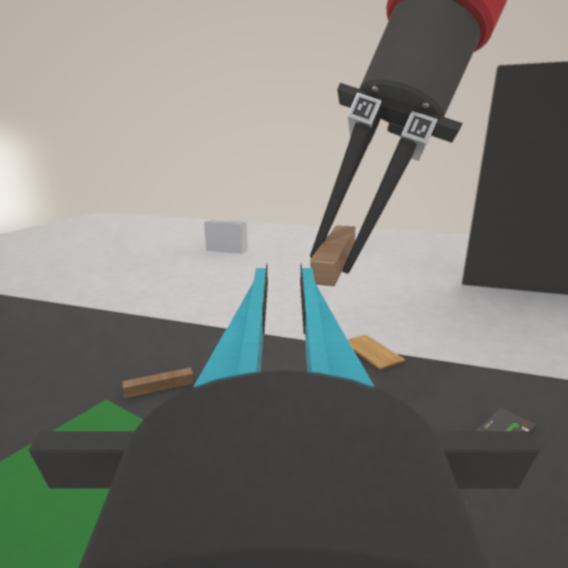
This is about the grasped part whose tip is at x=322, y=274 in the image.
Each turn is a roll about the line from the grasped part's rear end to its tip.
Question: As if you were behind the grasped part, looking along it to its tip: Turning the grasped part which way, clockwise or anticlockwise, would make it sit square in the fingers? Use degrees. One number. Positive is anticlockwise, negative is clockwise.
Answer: 18
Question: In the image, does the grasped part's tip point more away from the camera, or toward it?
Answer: Toward
